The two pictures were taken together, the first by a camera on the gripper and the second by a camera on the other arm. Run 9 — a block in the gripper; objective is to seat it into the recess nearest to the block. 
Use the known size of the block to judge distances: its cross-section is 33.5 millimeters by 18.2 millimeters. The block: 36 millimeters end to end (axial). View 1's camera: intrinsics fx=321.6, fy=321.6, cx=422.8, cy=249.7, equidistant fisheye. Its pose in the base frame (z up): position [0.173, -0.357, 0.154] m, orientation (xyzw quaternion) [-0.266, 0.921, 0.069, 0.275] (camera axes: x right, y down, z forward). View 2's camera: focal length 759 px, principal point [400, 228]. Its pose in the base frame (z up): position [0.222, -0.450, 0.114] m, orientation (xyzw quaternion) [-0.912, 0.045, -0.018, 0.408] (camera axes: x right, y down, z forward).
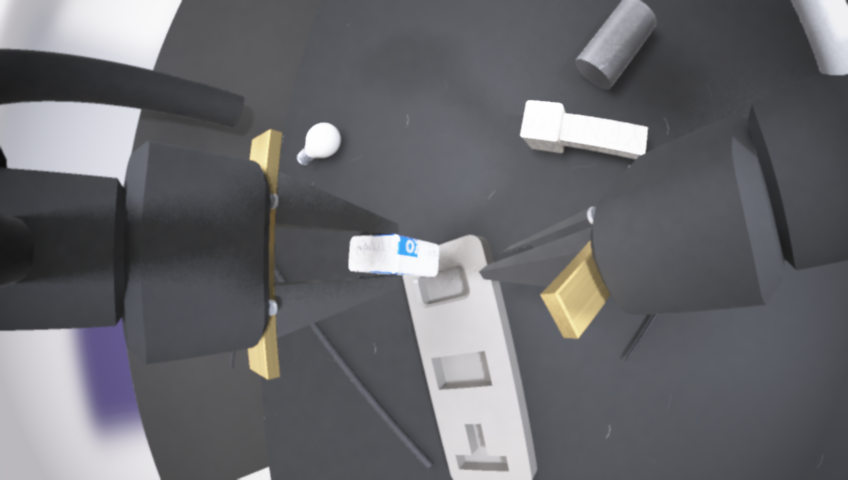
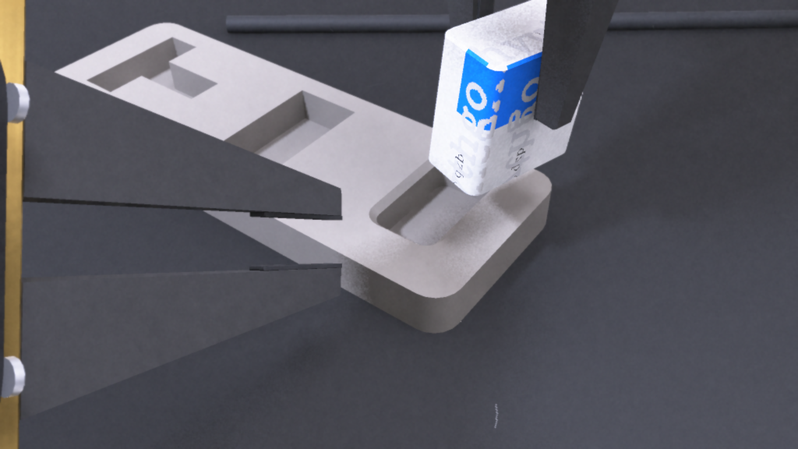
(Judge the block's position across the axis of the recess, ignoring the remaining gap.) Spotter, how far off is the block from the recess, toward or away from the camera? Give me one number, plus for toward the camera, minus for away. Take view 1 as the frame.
-4.1 mm

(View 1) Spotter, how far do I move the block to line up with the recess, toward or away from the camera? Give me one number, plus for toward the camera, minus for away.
+4.1 mm

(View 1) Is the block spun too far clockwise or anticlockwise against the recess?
clockwise

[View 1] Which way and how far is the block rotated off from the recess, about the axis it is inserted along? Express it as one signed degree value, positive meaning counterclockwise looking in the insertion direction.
-16°

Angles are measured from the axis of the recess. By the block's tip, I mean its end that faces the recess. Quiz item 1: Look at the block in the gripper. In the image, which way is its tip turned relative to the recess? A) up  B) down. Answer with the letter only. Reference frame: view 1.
B

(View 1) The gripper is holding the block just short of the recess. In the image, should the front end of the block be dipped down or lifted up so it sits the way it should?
up

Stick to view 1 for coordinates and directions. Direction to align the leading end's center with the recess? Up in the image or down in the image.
down

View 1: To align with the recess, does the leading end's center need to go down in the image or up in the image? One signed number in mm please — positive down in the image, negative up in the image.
16.8
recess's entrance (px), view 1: [440, 285]
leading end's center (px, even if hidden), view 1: [414, 260]
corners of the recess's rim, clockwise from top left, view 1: [415, 277], [460, 263], [468, 294], [421, 306]
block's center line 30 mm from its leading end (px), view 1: [379, 254]
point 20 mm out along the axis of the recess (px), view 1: [423, 288]
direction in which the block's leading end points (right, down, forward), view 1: [0.56, 0.11, 0.82]
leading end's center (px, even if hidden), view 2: [498, 155]
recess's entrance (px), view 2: [436, 195]
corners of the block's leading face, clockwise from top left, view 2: [427, 159], [520, 117], [566, 151], [472, 198]
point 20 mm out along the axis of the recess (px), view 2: [438, 136]
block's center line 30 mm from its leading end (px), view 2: [520, 51]
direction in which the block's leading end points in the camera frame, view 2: [-0.08, 0.70, 0.71]
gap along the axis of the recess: 20.8 mm
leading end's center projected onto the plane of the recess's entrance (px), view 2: [491, 217]
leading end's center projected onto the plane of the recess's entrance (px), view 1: [432, 259]

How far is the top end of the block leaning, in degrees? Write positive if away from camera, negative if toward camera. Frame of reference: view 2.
-3°
